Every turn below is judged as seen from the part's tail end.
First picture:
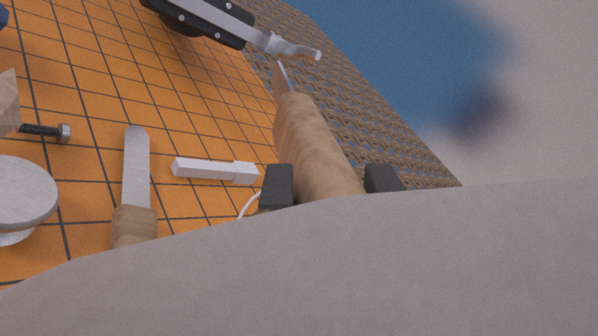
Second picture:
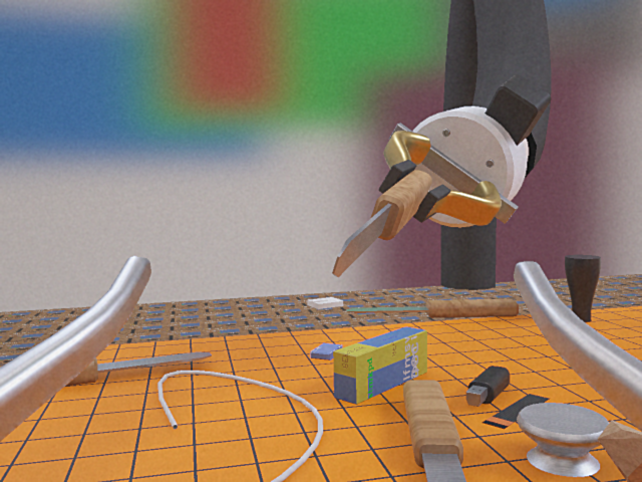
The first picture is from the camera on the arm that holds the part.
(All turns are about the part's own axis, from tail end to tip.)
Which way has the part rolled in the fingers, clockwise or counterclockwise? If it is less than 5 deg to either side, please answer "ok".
Clockwise
